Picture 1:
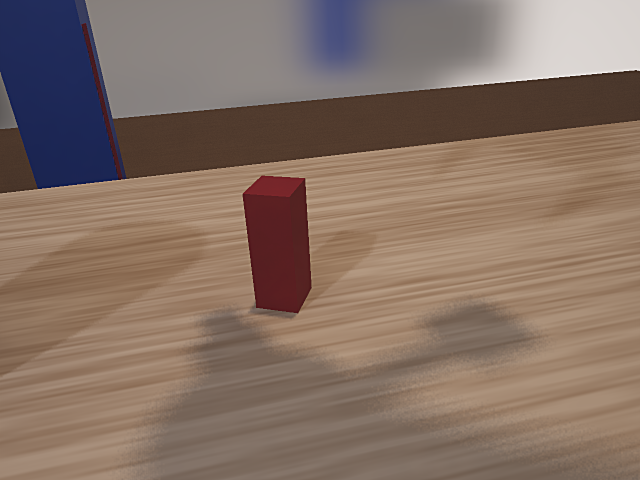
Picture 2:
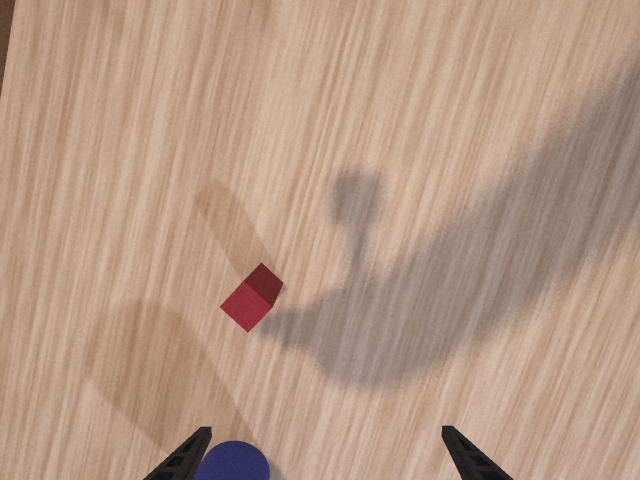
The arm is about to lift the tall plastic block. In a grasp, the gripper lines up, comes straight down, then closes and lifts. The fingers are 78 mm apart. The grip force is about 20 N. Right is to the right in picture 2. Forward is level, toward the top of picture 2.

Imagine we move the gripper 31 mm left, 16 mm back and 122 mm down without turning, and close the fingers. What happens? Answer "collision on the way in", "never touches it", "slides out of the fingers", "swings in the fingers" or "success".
never touches it

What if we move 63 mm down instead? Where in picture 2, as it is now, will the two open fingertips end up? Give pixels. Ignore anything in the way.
(248, 352) and (402, 351)

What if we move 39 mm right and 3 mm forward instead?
(325, 423) and (557, 422)
